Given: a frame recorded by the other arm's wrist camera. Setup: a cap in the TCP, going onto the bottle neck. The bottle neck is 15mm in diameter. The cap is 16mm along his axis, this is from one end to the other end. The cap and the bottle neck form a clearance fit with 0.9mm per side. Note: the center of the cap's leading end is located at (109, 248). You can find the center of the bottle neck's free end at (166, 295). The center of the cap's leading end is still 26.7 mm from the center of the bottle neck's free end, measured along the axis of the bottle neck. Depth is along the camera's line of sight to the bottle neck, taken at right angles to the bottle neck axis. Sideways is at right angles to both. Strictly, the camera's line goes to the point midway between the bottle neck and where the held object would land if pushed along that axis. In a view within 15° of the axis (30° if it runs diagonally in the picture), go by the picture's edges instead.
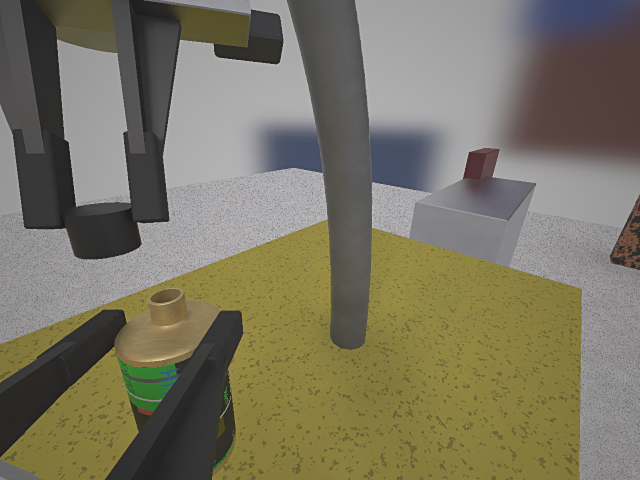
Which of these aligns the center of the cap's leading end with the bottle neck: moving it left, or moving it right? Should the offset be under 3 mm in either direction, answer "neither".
Right
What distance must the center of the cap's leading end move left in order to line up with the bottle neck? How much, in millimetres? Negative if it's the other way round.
-16
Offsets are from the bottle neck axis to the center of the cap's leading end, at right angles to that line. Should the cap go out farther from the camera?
Yes
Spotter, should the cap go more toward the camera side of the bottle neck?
No
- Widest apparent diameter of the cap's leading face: 68 px
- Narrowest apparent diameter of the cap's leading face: 17 px
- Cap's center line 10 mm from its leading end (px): (103, 224)
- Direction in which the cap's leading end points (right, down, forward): [-0.01, 0.94, 0.34]
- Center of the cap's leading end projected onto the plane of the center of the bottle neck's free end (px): (124, 308)
